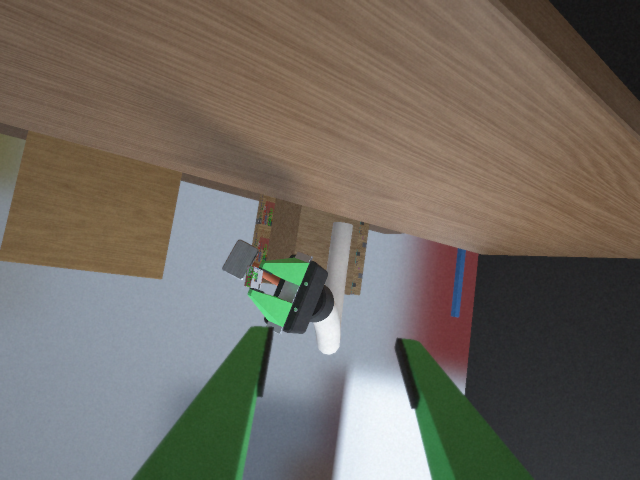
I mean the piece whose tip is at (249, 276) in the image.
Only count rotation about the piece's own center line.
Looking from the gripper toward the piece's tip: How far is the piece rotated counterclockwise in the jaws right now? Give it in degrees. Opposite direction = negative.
-13.8
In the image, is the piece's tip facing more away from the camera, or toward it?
Toward
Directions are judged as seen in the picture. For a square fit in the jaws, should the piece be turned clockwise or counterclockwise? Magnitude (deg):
Clockwise, 13.8°
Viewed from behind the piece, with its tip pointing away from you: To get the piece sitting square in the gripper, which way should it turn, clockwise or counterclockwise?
Counterclockwise
